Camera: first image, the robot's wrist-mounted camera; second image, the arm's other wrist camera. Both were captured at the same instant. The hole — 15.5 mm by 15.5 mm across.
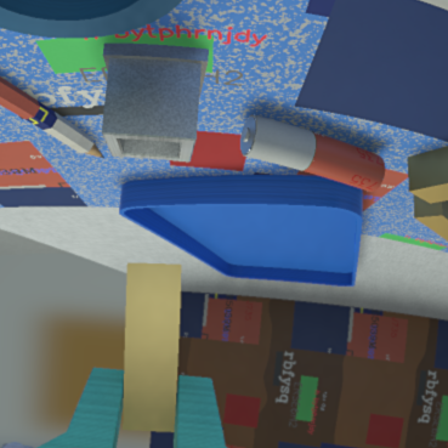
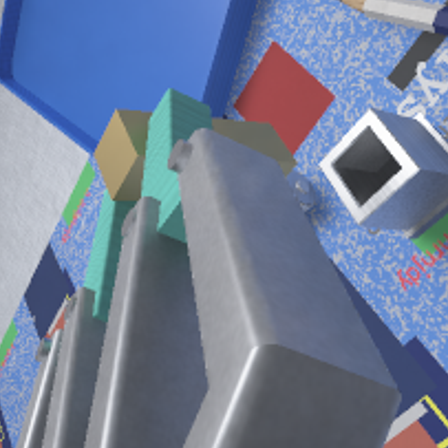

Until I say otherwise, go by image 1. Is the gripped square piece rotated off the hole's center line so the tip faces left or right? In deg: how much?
3 degrees left
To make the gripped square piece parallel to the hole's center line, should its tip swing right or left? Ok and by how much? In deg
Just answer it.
3 degrees right
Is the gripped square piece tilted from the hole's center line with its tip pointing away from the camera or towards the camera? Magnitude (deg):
4 degrees away
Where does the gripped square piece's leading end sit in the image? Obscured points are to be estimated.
[154, 265]
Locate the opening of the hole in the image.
[149, 148]
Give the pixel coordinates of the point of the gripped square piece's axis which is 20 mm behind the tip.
[152, 340]
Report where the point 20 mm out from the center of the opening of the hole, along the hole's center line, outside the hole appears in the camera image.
[143, 219]
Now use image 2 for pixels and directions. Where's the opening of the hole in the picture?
[363, 166]
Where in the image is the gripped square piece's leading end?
[268, 162]
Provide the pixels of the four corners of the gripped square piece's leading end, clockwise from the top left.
[270, 123], [297, 163], [266, 200], [242, 160]
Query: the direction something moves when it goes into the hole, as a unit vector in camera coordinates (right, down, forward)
[0.86, 0.13, 0.49]
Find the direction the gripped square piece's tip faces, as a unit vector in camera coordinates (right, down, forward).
[0.86, 0.04, 0.51]
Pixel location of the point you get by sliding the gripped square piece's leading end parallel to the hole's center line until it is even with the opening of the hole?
[354, 176]
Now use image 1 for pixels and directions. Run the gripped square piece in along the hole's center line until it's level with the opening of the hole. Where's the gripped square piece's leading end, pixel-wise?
[164, 149]
